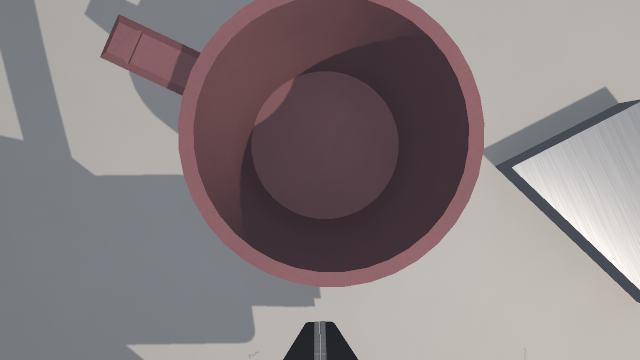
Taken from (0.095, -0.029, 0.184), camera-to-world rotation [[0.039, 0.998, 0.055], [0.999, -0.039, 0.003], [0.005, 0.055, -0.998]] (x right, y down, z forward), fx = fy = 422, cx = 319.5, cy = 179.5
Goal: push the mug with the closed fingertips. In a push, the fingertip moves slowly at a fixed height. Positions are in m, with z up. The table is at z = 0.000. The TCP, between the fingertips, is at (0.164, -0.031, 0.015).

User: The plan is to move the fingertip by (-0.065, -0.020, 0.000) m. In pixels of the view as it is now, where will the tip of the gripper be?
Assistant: (263, 169)

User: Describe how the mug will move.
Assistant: It slides, and turns clockwise by about 20° (seen from above).
